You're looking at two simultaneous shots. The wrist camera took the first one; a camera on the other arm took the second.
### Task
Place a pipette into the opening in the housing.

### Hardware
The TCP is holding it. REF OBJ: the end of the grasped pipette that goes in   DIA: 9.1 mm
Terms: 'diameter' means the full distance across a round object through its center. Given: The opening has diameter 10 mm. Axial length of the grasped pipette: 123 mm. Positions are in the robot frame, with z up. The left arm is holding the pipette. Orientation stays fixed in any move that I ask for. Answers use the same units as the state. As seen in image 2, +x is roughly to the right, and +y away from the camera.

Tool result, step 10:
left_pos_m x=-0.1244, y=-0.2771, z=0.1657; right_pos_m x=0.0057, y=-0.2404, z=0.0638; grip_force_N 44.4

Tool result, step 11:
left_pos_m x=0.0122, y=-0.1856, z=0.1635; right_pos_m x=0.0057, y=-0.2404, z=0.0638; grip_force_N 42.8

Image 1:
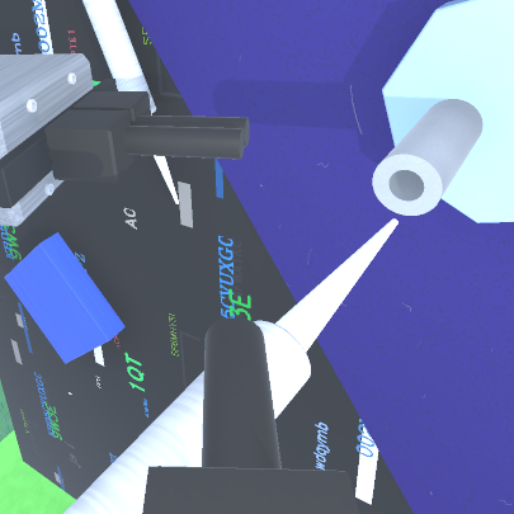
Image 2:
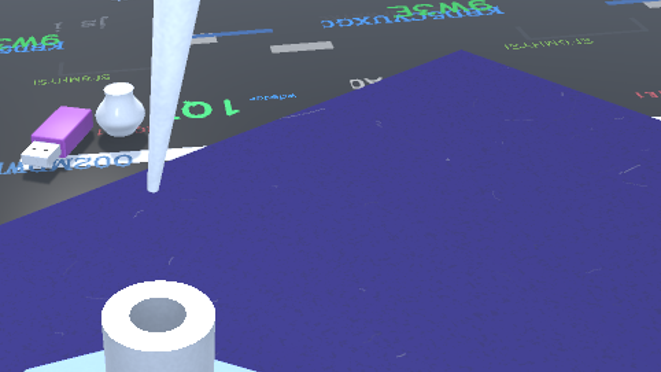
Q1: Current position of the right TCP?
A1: x=0.0057, y=-0.2404, z=0.0638
